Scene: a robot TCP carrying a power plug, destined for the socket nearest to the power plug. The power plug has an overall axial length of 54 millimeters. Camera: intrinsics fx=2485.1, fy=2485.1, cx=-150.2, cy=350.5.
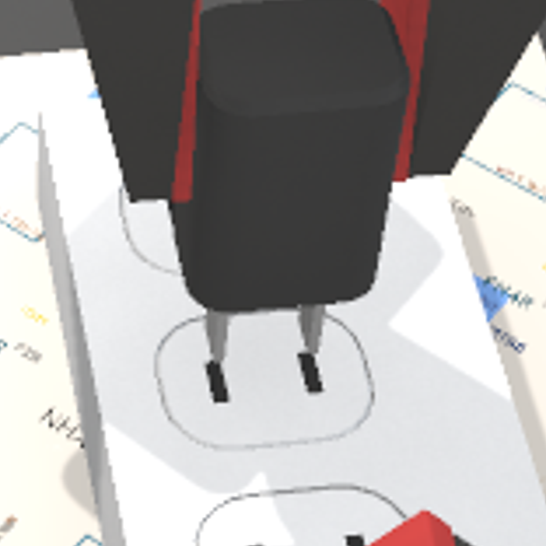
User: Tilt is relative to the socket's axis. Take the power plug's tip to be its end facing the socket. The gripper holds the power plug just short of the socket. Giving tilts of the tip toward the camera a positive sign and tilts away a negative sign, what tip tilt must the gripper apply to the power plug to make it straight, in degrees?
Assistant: -3°
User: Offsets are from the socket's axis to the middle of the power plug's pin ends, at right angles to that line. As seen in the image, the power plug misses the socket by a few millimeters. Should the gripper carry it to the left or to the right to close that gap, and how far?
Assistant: To the right, 1.1 mm
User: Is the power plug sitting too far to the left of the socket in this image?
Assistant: Yes
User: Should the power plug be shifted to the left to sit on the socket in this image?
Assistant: No
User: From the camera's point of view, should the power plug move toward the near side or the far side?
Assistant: Toward the near side.
